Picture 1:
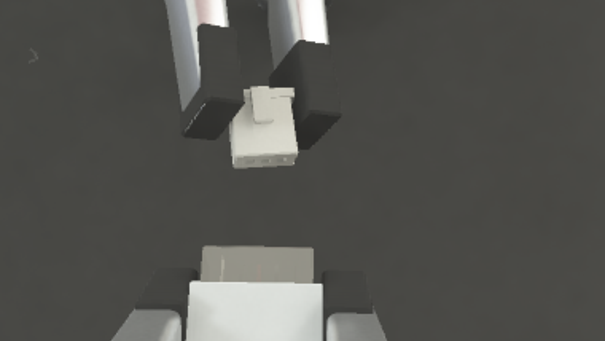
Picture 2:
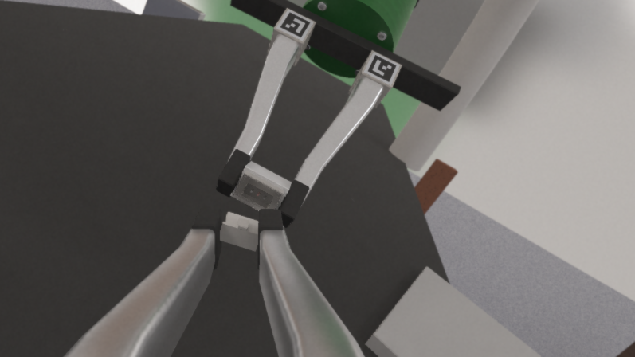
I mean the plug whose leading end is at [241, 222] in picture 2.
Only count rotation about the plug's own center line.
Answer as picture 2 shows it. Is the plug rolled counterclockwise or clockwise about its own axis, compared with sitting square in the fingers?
clockwise
